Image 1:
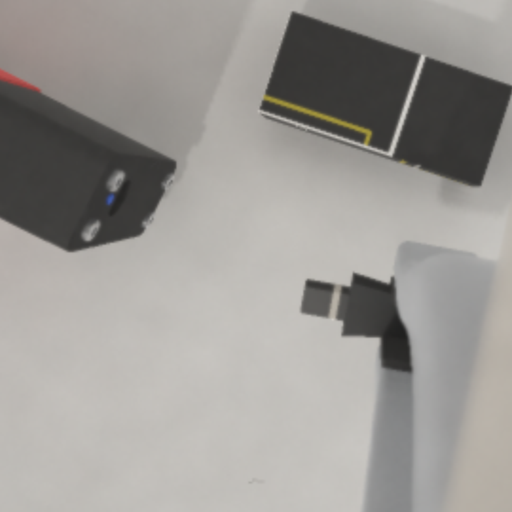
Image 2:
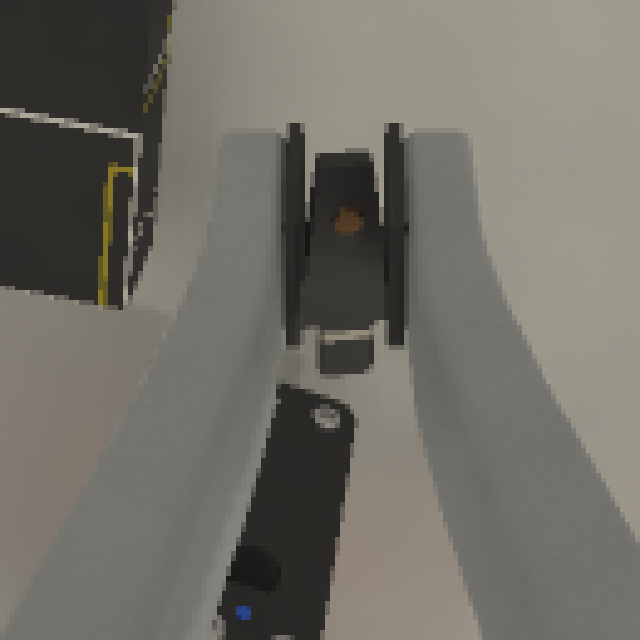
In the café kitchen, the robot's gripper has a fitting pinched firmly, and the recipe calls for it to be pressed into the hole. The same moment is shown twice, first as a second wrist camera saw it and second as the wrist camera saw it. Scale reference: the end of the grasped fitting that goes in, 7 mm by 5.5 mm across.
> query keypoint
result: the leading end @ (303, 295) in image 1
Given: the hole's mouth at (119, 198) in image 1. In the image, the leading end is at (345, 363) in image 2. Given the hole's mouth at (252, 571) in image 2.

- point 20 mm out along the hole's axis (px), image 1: (211, 243)
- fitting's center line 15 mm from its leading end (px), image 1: (377, 309)
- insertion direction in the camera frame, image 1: [-0.89, -0.45, -0.04]
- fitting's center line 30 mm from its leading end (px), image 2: (345, 165)
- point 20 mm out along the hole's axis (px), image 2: (291, 475)
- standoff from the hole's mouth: 40.7 mm
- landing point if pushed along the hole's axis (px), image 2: (261, 569)
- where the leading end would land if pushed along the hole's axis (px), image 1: (118, 203)
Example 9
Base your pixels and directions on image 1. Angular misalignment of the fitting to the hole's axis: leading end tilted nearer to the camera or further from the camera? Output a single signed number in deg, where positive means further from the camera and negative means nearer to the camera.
3
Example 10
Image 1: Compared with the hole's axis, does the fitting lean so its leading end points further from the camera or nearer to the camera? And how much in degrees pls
further, 3°
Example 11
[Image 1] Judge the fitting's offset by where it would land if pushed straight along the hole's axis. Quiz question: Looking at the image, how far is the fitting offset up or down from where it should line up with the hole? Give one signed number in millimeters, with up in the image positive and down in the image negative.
-1.1 mm
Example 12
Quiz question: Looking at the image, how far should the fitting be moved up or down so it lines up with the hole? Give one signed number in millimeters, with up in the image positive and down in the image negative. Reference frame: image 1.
+1.1 mm
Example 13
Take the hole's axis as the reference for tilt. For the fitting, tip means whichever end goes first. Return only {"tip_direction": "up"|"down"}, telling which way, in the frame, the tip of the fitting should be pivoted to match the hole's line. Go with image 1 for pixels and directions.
{"tip_direction": "up"}
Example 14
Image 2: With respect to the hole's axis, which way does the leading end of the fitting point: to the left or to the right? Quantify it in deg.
right, 16°
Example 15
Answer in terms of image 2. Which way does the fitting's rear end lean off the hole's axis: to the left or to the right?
left
